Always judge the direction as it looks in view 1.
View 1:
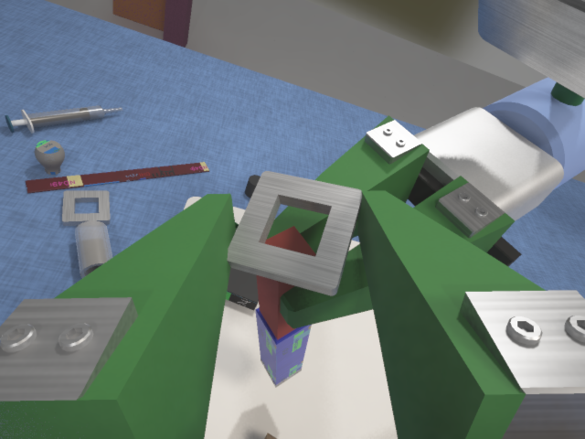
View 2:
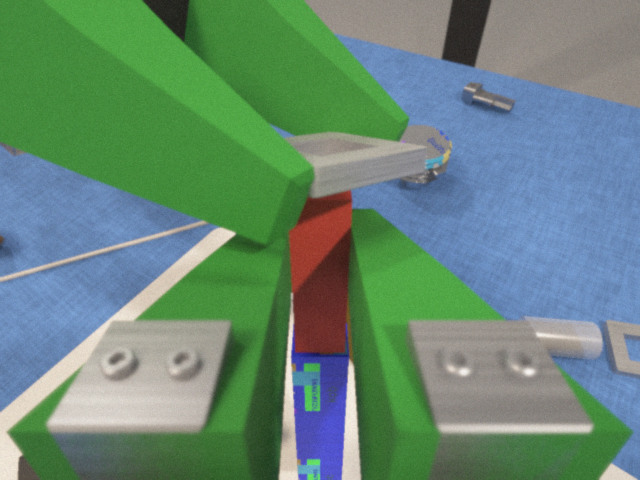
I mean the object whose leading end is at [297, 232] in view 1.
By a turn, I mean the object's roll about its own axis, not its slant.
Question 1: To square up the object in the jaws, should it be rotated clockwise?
No
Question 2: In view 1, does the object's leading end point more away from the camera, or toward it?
Away
